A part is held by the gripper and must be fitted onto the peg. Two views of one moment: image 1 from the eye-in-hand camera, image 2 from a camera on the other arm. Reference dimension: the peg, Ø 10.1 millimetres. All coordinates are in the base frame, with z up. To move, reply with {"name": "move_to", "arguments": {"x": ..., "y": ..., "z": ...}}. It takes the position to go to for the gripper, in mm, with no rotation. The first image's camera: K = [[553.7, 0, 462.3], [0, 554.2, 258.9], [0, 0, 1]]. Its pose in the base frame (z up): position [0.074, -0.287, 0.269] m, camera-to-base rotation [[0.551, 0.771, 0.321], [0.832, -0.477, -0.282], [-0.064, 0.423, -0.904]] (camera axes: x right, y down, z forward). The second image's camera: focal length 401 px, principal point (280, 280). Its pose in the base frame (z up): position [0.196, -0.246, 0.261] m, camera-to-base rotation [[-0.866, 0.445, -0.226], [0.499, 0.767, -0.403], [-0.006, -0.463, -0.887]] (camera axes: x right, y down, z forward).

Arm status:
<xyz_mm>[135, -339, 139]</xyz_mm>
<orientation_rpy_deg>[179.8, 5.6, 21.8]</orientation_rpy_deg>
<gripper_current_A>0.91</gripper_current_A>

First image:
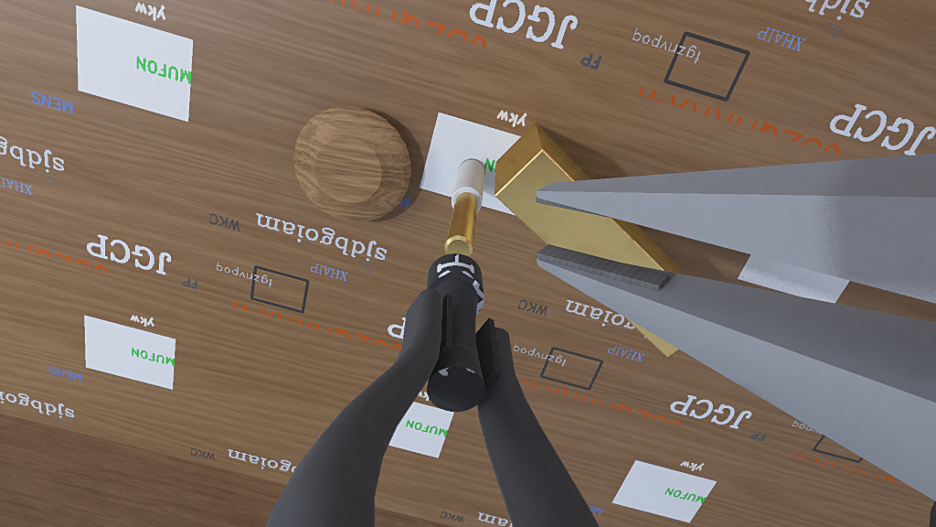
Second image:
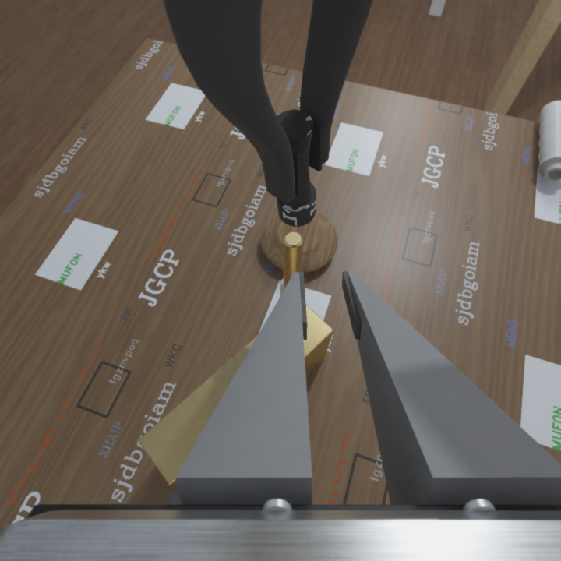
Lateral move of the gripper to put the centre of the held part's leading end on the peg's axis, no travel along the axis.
{"name": "move_to", "arguments": {"x": 136, "y": -340, "z": 139}}
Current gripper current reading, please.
0.91 A
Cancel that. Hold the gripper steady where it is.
{"name": "move_to", "arguments": {"x": 135, "y": -339, "z": 139}}
